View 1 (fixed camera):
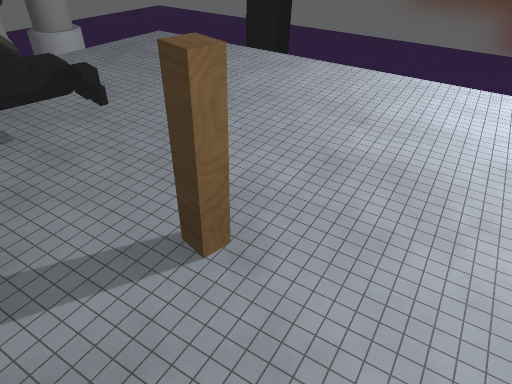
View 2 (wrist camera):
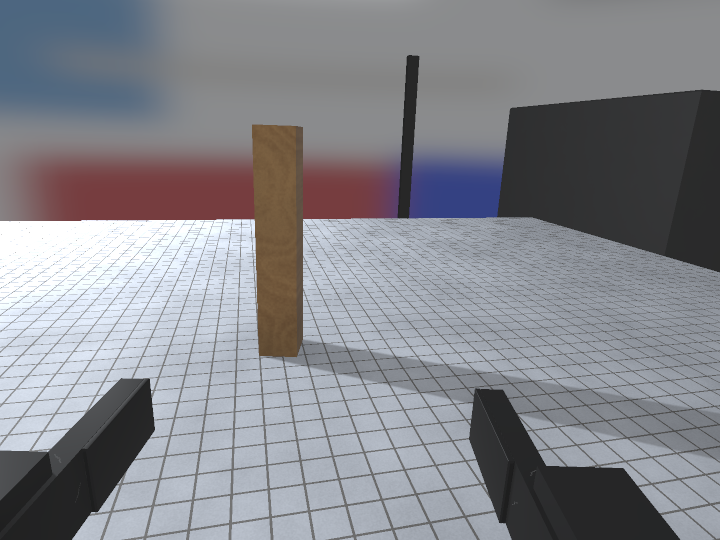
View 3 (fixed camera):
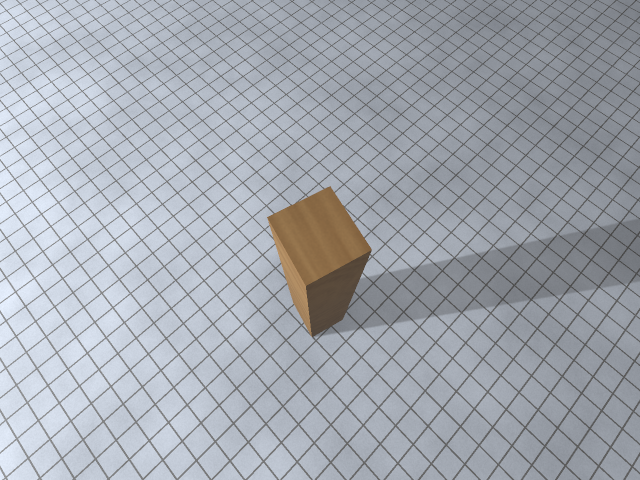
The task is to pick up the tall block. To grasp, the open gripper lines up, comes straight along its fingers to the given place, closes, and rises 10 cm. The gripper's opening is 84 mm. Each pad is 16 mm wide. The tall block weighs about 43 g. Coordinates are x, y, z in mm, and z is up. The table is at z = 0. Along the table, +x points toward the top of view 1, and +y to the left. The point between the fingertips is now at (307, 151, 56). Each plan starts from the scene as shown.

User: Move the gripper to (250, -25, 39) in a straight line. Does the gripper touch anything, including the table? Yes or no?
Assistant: Yes

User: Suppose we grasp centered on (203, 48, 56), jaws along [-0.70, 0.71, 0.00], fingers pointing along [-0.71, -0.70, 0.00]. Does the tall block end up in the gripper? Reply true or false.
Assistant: false

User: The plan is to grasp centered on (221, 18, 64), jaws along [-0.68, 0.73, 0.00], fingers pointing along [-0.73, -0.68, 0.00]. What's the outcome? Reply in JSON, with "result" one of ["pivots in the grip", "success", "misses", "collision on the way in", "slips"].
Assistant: {"result": "success"}

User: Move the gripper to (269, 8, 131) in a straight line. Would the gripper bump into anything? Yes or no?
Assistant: No

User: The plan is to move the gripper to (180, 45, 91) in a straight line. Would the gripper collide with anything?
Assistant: Yes

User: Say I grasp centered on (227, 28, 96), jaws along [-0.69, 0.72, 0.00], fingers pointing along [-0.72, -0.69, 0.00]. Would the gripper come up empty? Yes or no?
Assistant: No
